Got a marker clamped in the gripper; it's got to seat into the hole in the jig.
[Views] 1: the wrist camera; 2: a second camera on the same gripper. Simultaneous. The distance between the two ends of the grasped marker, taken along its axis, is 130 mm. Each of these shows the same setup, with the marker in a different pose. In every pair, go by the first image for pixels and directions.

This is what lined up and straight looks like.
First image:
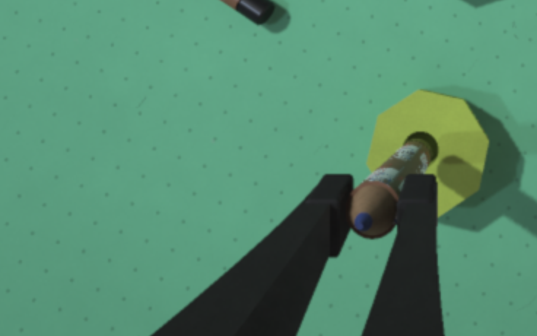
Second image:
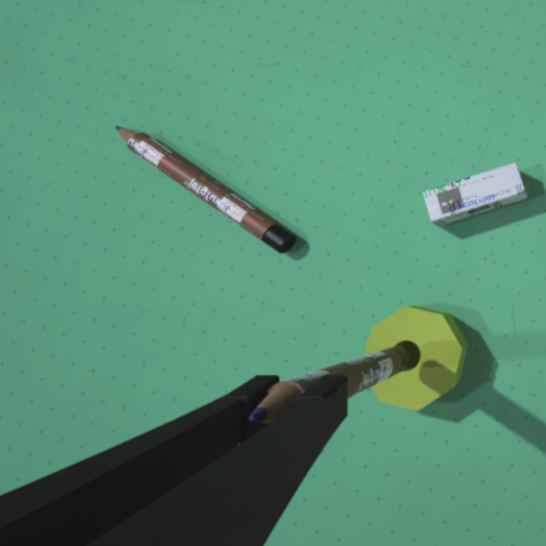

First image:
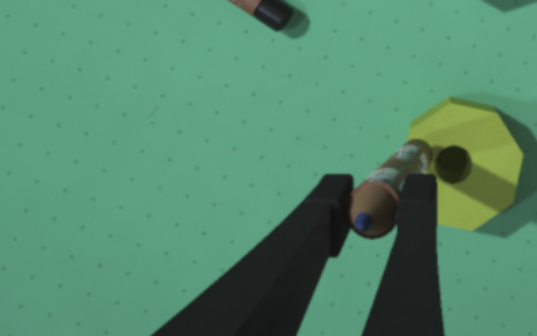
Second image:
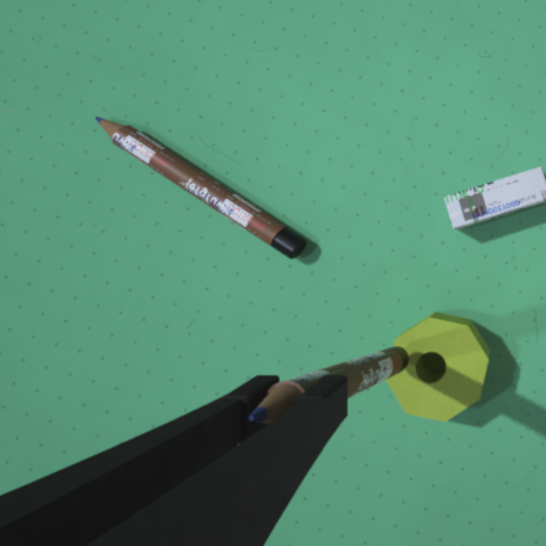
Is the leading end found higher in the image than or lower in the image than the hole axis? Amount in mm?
6.6 mm higher

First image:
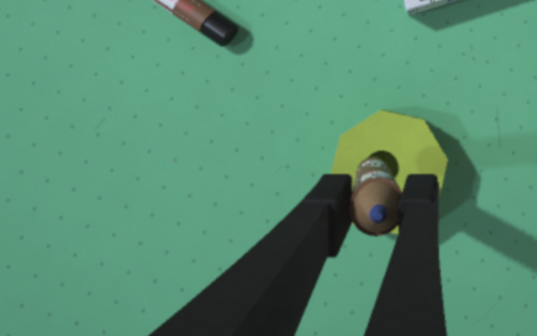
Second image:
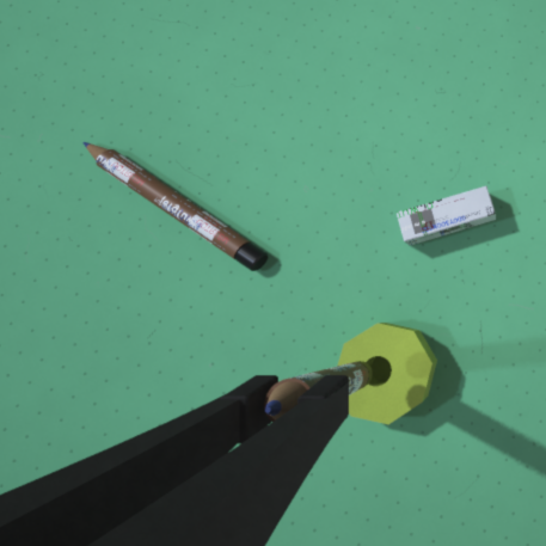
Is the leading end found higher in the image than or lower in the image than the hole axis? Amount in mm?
1.2 mm higher
